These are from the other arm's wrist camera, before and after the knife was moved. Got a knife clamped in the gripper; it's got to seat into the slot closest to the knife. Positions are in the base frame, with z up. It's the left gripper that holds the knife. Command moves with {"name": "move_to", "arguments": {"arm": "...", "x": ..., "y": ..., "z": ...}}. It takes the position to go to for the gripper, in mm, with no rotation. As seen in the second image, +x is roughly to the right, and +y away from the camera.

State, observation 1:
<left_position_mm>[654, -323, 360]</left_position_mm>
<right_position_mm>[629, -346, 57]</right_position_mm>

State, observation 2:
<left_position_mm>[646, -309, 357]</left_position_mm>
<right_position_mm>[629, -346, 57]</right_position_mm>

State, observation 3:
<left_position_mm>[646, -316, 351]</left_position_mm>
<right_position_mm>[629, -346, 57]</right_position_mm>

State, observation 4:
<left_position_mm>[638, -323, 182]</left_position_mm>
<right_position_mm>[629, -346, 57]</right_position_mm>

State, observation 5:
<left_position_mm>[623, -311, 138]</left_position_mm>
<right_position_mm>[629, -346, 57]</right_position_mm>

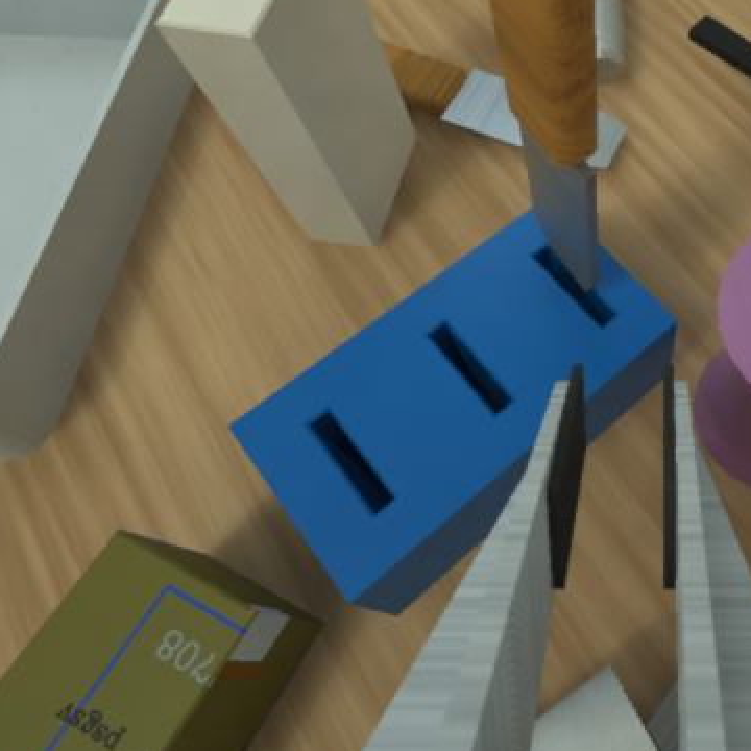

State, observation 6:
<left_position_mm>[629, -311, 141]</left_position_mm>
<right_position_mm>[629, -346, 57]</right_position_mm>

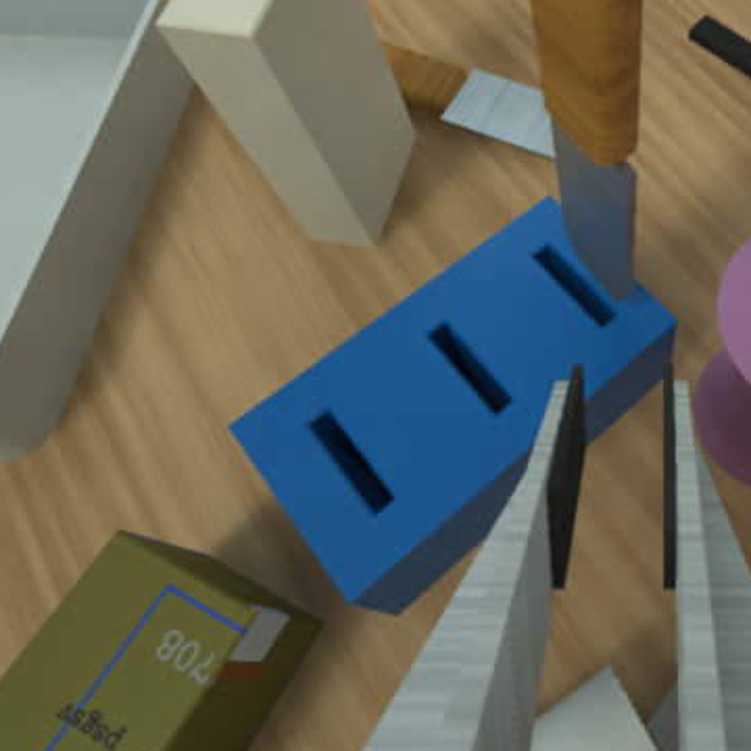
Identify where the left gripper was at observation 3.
[646, -316, 351]

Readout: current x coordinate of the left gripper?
629 mm

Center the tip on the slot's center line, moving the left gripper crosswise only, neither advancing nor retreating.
{"name": "move_to", "arguments": {"arm": "left", "x": 624, "y": -310, "z": 141}}
